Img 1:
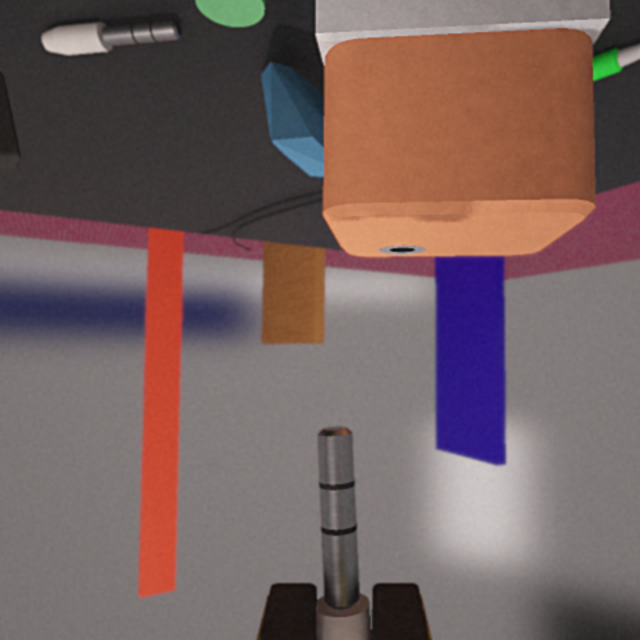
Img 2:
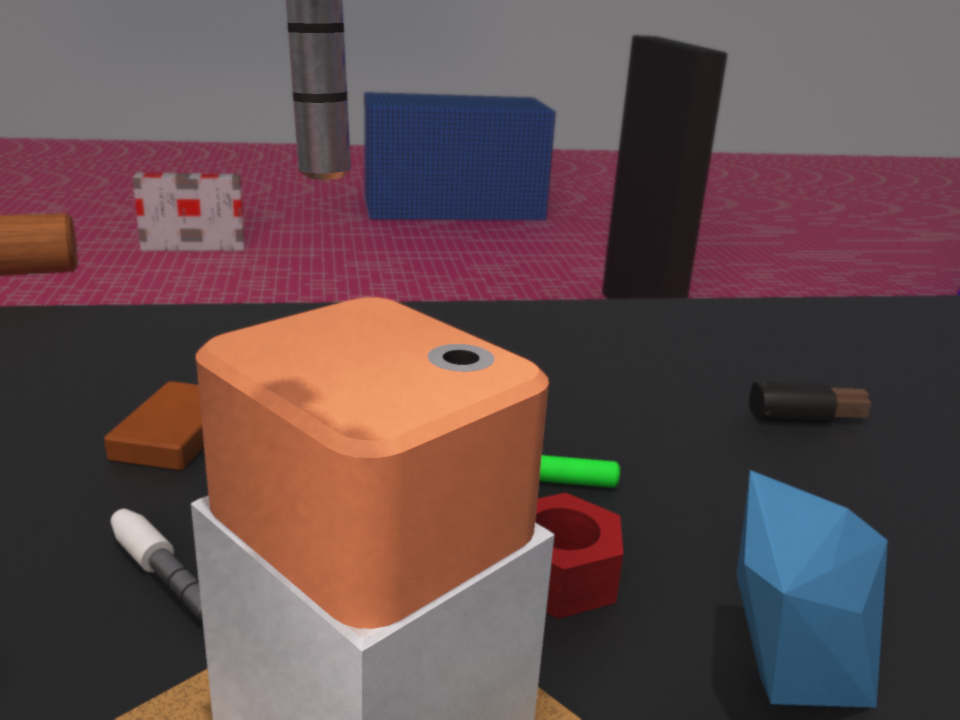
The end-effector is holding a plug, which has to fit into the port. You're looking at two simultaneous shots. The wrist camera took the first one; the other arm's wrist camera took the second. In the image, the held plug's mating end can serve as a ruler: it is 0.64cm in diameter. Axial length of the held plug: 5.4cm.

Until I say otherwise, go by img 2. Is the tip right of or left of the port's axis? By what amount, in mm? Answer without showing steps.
20 mm left

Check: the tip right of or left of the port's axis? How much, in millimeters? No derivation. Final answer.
20 mm left

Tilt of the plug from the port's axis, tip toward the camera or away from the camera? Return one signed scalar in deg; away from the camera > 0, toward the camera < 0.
-2

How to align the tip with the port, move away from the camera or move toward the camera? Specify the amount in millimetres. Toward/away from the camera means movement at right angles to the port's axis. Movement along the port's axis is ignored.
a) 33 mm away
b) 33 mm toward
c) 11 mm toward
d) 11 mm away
a

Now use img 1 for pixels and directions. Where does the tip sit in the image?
(334, 428)

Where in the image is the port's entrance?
(402, 249)

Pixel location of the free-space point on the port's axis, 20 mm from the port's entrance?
(402, 329)

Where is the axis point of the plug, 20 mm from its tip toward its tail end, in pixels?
(339, 544)

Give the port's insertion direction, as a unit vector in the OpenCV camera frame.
[0.01, -1.00, 0.05]

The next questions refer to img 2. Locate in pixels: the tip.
(325, 176)

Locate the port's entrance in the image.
(461, 357)

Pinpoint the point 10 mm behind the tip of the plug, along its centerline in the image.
(319, 90)

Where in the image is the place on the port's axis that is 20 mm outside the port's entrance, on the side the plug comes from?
(466, 249)

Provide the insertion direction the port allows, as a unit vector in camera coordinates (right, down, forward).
[-0.05, 0.91, 0.41]

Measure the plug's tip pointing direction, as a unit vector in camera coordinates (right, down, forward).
[-0.01, 0.92, 0.39]

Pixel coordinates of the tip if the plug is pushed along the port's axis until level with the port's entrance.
(331, 452)

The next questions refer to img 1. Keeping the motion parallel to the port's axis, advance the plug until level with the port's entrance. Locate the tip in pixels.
(336, 210)

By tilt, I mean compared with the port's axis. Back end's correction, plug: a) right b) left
b
